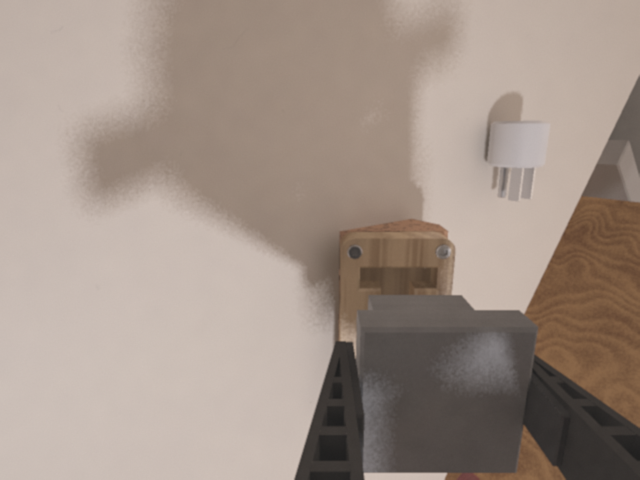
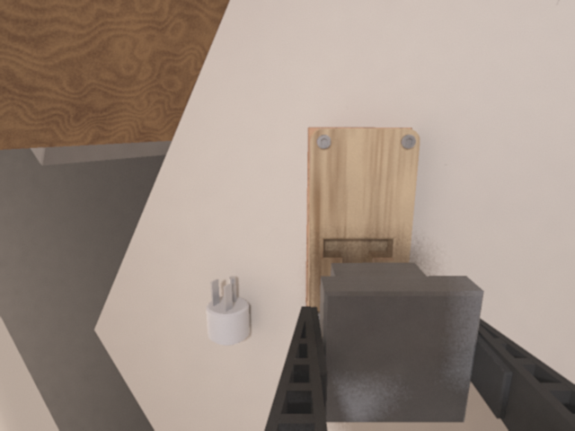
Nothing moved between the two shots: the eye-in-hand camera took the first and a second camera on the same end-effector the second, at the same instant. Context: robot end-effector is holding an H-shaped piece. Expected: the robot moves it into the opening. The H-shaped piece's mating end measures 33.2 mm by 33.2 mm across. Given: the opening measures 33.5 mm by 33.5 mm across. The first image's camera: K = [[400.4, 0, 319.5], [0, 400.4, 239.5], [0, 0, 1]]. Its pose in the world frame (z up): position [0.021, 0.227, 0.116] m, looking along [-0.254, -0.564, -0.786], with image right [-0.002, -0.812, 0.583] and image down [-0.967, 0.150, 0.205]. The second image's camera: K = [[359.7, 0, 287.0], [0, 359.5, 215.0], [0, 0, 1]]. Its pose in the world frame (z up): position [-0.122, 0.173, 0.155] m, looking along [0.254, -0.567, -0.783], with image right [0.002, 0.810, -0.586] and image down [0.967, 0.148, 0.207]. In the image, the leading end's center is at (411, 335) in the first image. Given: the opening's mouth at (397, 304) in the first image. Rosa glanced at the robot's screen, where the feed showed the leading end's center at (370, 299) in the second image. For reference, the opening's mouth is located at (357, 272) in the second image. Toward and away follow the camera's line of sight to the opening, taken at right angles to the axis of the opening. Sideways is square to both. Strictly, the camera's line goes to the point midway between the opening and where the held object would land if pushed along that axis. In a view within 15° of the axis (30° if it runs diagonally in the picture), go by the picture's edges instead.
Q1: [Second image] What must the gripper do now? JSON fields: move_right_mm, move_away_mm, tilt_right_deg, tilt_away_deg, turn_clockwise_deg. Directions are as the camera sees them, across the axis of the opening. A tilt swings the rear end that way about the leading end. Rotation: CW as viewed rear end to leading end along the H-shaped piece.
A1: {"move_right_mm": 0.0, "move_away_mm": 0.1, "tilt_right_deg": 0, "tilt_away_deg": 0, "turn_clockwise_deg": 0}
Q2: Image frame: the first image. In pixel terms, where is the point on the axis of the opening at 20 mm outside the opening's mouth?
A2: (407, 325)
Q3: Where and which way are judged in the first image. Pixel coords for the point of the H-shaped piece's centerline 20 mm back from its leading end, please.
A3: (425, 365)
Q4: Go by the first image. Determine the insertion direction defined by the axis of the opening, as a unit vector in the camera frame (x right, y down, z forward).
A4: [0.00, -0.25, 0.97]
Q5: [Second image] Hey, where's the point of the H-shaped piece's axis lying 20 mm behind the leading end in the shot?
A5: (382, 326)
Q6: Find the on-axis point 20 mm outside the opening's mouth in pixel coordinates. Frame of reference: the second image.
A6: (365, 290)
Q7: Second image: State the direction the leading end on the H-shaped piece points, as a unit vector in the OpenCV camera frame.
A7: [0.00, -0.25, 0.97]
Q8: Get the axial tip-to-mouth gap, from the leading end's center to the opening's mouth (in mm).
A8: 28
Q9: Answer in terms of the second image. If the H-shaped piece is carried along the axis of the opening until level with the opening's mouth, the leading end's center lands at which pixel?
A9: (357, 271)
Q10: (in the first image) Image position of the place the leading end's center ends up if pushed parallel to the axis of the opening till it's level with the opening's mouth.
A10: (397, 304)
